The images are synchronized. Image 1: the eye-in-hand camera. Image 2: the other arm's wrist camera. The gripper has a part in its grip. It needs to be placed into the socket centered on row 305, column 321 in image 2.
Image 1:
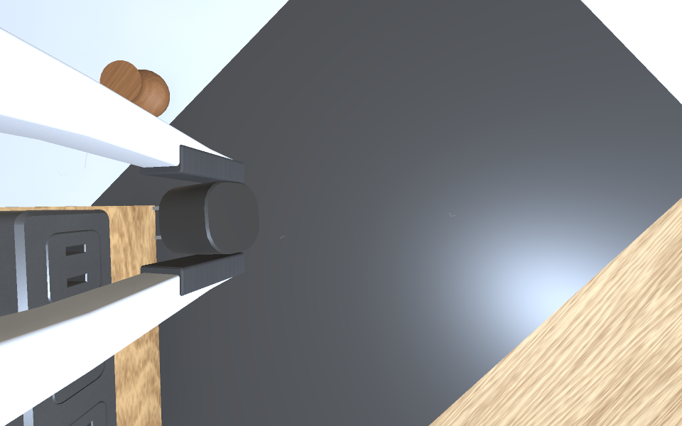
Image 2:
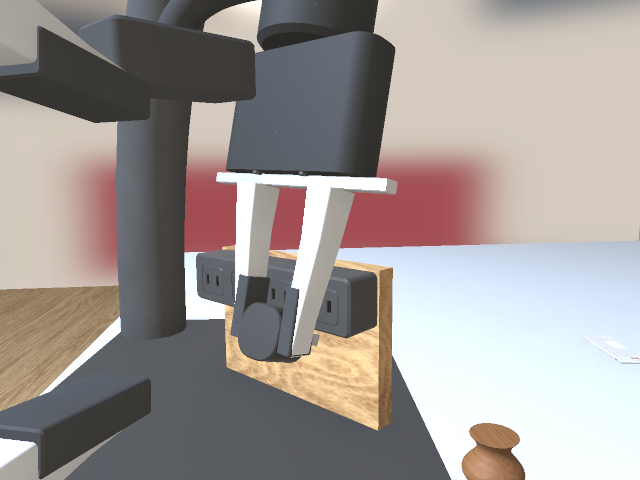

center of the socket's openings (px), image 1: (76, 264)
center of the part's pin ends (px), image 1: (159, 222)
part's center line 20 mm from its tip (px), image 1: (192, 220)
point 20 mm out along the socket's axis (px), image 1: (123, 264)
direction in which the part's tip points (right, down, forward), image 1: [-0.93, 0.07, 0.37]
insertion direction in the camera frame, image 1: [-1.00, 0.01, 0.03]
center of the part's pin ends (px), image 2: (309, 337)
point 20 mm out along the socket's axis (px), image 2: (299, 312)
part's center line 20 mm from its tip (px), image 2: (287, 334)
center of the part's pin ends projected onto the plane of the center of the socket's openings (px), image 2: (341, 325)
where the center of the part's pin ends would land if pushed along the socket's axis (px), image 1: (96, 223)
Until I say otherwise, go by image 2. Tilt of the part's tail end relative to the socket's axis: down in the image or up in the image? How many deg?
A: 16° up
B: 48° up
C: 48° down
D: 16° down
A
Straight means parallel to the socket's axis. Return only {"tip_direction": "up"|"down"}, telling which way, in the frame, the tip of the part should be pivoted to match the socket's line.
{"tip_direction": "up"}
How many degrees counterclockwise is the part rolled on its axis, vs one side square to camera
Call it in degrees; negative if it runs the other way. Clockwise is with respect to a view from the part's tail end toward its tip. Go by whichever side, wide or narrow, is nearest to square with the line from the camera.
-8
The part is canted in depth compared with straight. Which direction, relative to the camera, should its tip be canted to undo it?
Toward the camera
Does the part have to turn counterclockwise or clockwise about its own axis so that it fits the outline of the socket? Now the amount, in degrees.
2° counterclockwise
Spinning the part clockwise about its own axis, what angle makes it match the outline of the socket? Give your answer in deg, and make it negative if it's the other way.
-2
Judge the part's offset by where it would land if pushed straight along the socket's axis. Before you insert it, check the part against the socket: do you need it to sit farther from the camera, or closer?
Farther
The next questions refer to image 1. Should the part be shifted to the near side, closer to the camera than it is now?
Yes
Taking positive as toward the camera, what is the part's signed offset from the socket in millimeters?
-7 mm
